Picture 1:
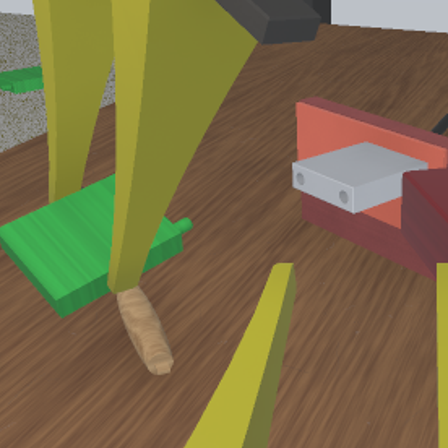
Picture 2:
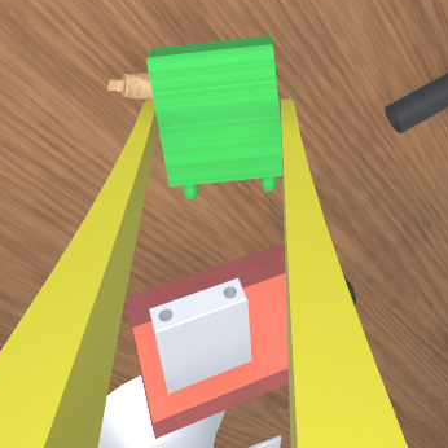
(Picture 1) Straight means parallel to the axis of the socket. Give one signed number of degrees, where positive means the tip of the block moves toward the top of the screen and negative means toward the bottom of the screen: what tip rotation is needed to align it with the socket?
-10

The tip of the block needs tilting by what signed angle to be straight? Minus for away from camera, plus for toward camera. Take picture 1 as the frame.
-6°

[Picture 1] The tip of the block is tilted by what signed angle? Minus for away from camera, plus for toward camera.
+6°

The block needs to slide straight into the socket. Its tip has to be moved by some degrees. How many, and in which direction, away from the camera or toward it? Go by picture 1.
6 degrees, away from the camera.

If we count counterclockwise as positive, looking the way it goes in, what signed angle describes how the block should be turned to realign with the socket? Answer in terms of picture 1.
19°

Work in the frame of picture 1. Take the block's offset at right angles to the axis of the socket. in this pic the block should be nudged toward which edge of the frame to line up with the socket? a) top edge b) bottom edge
b

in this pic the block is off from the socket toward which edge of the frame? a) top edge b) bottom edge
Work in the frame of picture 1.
a

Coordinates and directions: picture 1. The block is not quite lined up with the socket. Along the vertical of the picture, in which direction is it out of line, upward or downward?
Upward

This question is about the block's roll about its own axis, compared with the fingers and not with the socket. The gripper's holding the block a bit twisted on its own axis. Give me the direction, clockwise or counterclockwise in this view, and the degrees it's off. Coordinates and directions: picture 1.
Counterclockwise, 2°

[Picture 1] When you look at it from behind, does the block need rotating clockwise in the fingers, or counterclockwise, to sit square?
clockwise

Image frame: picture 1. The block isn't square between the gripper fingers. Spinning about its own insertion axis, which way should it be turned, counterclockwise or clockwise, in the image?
clockwise

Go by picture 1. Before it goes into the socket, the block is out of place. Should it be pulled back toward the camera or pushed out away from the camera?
Pulled back
